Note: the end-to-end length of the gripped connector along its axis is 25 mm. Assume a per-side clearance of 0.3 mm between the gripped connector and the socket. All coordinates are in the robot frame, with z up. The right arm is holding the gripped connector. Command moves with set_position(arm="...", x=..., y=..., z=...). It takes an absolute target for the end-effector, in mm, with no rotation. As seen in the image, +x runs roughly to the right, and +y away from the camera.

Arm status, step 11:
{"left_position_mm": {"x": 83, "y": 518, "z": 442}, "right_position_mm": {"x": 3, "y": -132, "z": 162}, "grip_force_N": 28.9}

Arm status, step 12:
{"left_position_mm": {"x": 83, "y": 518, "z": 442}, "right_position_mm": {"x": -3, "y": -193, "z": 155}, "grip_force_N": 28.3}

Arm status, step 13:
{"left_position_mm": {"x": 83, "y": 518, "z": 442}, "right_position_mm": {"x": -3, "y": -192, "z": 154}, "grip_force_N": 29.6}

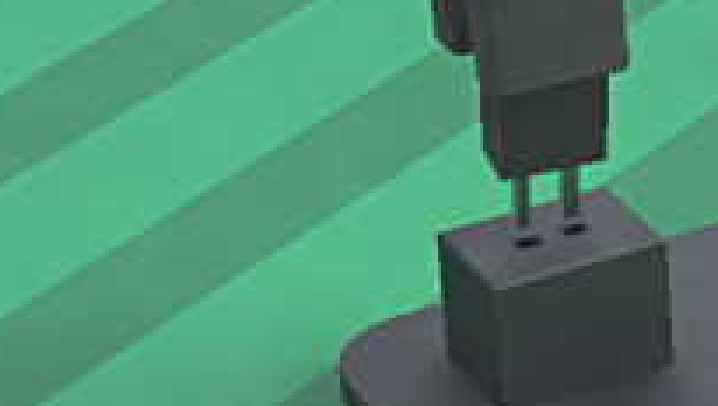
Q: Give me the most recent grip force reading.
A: 29.6 N

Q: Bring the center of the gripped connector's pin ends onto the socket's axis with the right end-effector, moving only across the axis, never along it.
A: set_position(arm="right", x=-3, y=-193, z=154)
